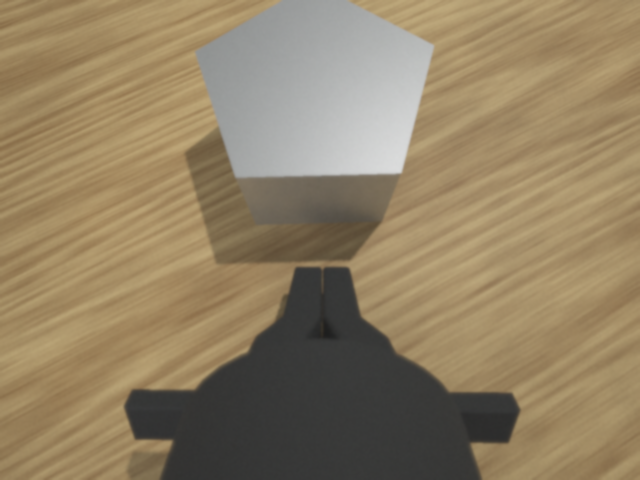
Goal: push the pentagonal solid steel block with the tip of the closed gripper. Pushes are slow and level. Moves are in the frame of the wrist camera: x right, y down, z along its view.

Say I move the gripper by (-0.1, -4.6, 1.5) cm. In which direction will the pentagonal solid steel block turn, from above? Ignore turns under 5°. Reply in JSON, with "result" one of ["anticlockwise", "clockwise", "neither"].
{"result": "neither"}

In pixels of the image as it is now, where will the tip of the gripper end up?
(319, 167)

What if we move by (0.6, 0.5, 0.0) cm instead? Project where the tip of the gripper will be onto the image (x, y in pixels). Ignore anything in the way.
(338, 300)

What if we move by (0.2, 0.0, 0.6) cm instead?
(327, 284)
